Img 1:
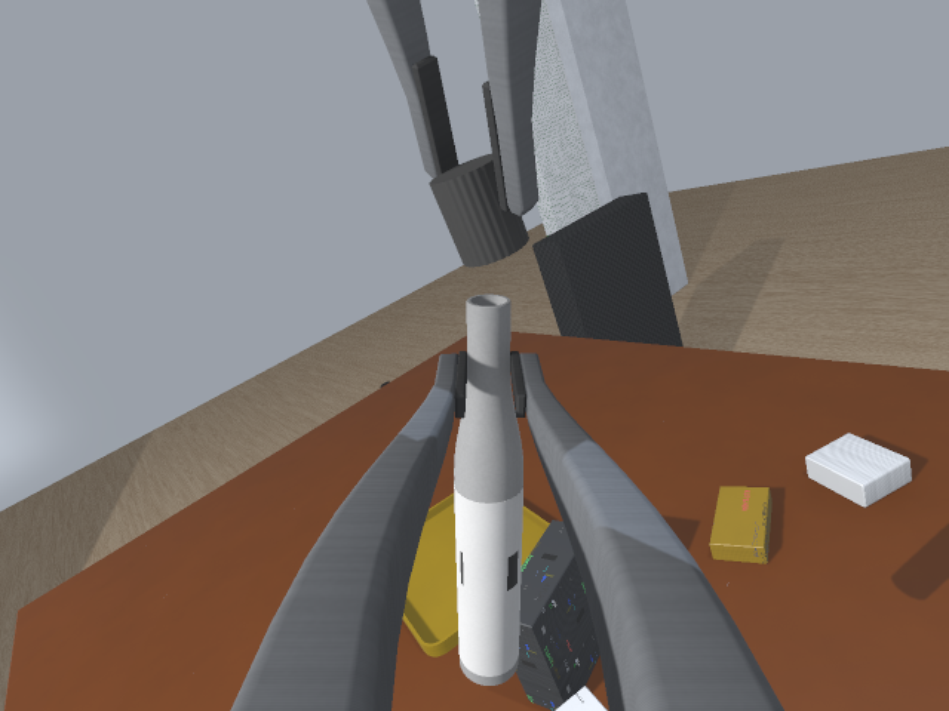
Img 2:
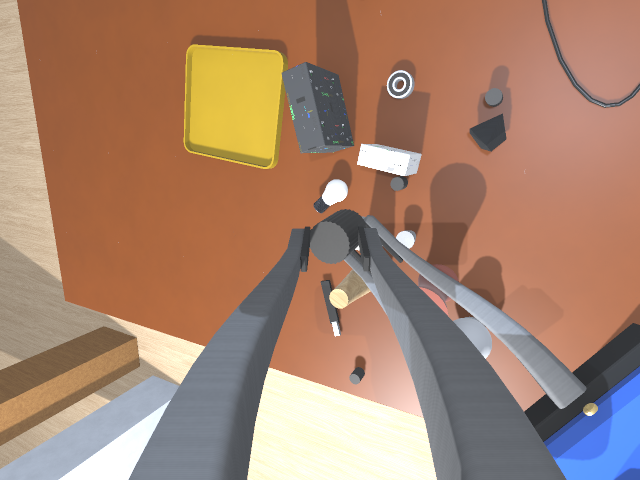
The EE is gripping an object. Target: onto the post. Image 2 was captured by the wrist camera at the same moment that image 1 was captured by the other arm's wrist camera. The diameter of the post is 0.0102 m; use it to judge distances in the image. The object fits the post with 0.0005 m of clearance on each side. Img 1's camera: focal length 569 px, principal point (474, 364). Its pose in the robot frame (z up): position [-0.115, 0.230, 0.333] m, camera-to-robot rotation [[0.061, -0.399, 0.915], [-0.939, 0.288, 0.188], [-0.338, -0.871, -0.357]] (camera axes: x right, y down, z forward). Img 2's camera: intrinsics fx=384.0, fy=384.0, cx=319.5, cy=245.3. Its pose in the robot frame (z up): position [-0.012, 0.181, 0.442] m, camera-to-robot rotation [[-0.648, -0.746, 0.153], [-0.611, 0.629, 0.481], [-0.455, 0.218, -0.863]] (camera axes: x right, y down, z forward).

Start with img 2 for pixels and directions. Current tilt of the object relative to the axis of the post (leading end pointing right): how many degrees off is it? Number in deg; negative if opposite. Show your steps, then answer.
Leading end at (347, 228)
10 mm back along its center line: (337, 236)
If it were straight, that would be at (342, 227)
The difference has a component of 5.6 px left
At about 2.75 px/mm, that's 5.6 / 2.75 = 2.0 mm
Its rear end leans asin(2.0 / 10) = 12° that way, so its leading end points right
=> 12
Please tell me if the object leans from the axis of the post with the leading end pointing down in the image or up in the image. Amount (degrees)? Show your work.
Leading end at (347, 228)
10 mm back along its center line: (337, 236)
If it were straight, that would be at (342, 227)
The difference has a component of 8.6 px down in the image
At about 2.79 px/mm, that's 8.6 / 2.79 = 3.1 mm
Its rear end leans asin(3.1 / 10) = 18° that way, so its leading end points up in the image
=> up, 18°
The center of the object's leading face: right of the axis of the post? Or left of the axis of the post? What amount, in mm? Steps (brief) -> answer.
Leading end at (347, 228), post at (346, 229)
Gap along the axis ≈ 11.7 mm
Pushed straight on, it lands at (351, 229)
Its miss has a component of 5.1 px right
Scale that way ≈ 2.4 px/mm
Offset = 5.1 / 2.4 = 2.1 mm
=> right, 2.1 mm
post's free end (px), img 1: (488, 300)
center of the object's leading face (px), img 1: (495, 250)
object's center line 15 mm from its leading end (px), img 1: (470, 184)
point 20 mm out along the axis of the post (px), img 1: (488, 210)
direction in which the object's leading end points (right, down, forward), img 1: [0.37, 0.82, 0.44]
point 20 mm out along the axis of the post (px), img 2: (337, 227)
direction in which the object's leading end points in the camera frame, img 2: [0.41, -0.31, 0.86]
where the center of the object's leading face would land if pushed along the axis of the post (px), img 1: (495, 302)
